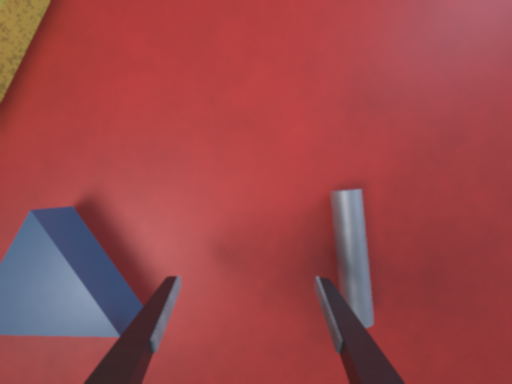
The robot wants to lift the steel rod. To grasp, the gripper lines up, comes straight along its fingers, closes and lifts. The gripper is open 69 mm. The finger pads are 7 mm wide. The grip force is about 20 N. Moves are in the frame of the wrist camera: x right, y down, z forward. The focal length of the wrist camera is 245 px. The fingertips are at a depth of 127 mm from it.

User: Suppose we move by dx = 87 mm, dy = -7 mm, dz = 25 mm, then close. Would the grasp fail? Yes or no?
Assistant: No

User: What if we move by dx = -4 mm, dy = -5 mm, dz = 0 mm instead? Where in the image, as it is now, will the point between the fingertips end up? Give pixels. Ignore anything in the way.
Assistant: (241, 271)

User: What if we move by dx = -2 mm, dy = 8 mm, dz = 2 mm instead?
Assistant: (244, 294)

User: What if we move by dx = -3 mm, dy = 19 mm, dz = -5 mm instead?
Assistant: (242, 323)
